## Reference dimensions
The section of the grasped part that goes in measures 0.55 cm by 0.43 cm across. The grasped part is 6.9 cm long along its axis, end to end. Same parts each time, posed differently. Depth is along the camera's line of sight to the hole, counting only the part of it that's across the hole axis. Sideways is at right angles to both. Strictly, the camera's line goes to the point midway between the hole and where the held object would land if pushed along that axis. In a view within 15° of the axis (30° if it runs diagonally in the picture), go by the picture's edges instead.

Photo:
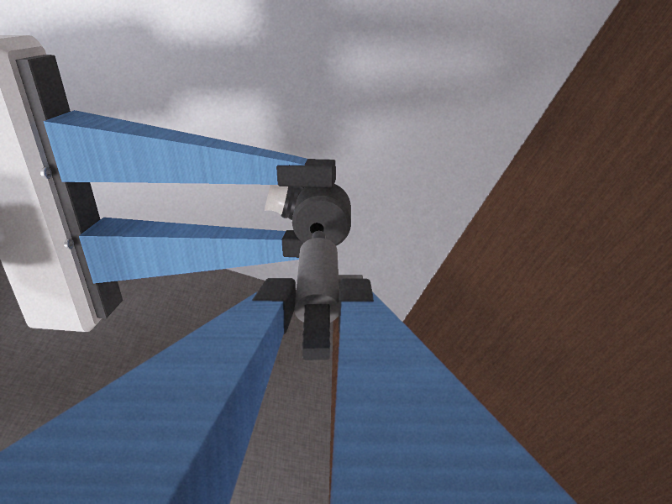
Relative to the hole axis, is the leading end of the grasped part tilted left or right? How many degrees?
Left, 3 degrees
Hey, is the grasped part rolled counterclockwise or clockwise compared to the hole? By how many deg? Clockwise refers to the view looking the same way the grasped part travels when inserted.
0 degrees
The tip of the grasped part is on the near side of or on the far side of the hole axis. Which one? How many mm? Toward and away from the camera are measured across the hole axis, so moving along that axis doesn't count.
0 mm
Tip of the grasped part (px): [319, 236]
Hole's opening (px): [317, 229]

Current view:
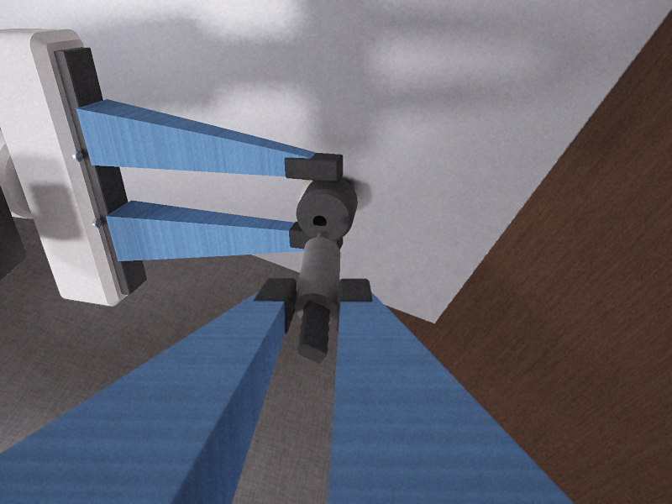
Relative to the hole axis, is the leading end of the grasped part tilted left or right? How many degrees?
Left, 7 degrees
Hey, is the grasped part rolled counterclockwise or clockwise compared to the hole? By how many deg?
Clockwise, 31 degrees
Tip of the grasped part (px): [324, 236]
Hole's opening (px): [319, 221]

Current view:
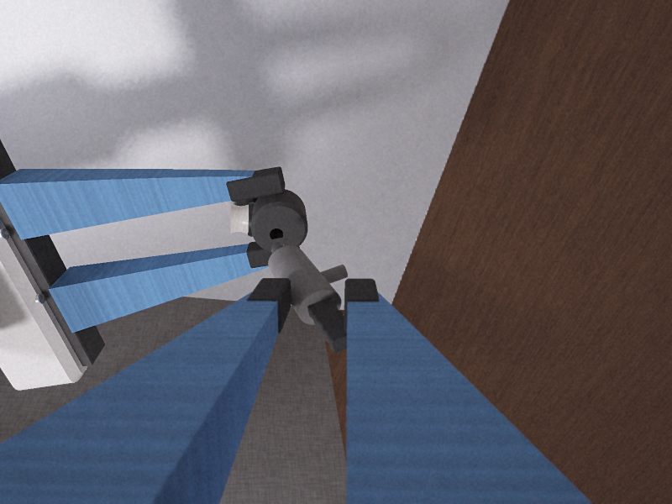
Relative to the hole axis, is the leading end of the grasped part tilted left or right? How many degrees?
Left, 15 degrees
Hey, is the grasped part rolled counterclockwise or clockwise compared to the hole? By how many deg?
0 degrees
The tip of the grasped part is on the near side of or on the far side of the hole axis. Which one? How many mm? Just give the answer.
Near side, 2 mm
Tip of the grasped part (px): [277, 248]
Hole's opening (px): [276, 234]

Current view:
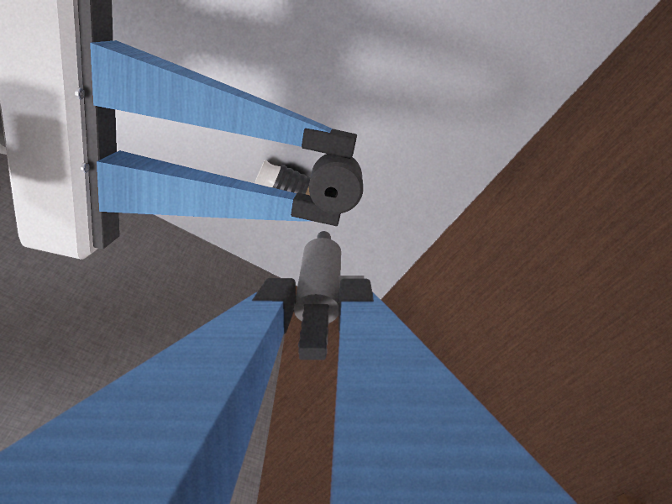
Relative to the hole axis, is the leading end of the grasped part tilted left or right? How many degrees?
0 degrees
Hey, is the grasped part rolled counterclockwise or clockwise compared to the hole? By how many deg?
Counterclockwise, 11 degrees
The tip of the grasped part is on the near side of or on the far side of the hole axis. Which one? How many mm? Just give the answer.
Far side, 8 mm
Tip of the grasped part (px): [324, 236]
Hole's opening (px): [331, 193]

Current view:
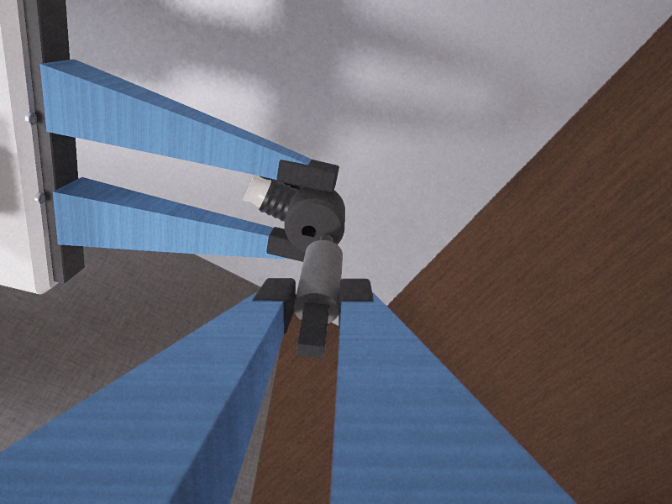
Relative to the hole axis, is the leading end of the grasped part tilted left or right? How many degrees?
Right, 1 degree
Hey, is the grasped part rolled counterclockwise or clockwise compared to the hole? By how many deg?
Counterclockwise, 5 degrees
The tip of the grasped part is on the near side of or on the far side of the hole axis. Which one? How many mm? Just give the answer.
Far side, 2 mm
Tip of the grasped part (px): [326, 240]
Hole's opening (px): [308, 232]

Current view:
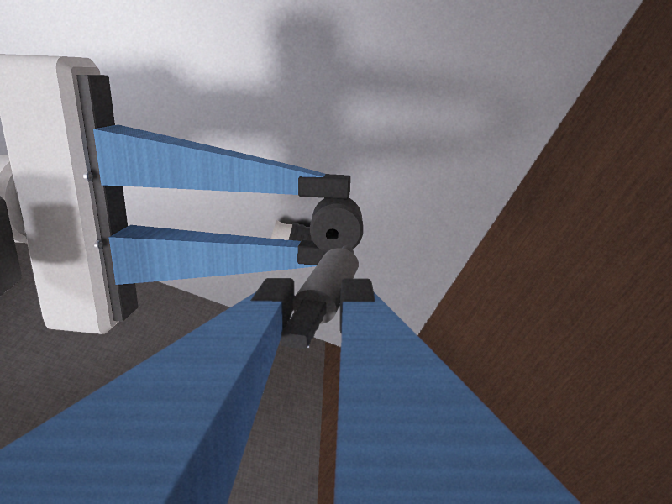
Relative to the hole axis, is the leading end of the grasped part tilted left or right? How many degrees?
Right, 12 degrees
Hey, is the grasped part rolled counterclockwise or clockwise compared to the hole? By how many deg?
Counterclockwise, 2 degrees
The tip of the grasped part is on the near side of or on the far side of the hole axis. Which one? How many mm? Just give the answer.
Near side, 2 mm
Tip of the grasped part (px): [347, 251]
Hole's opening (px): [332, 234]

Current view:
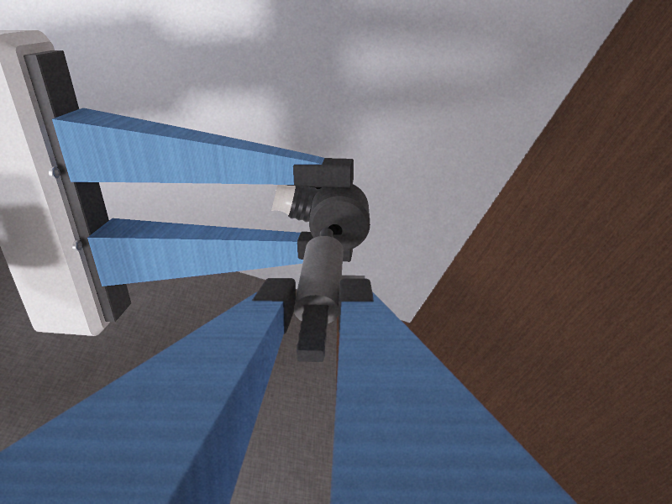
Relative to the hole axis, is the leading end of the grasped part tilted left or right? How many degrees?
Right, 1 degree
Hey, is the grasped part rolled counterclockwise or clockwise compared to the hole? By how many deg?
0 degrees
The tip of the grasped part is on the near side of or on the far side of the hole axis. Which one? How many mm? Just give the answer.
Far side, 1 mm
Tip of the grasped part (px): [326, 233]
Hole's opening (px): [334, 230]

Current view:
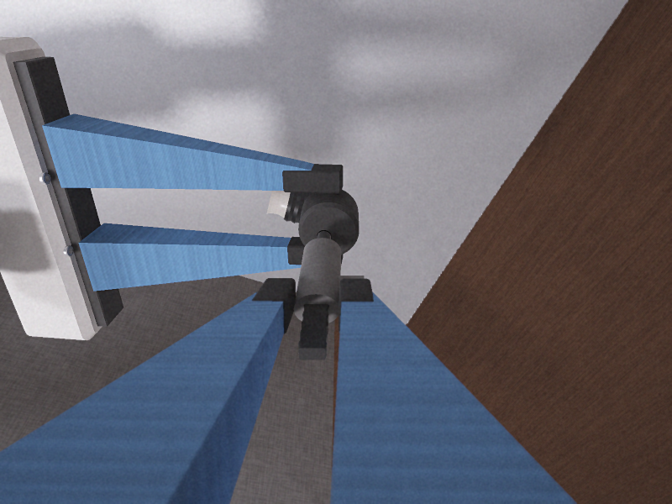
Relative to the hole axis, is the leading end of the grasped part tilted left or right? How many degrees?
0 degrees
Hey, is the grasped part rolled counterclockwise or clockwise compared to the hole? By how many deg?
0 degrees
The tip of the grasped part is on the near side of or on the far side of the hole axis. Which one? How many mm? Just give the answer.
0 mm
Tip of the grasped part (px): [324, 236]
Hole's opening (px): [324, 236]
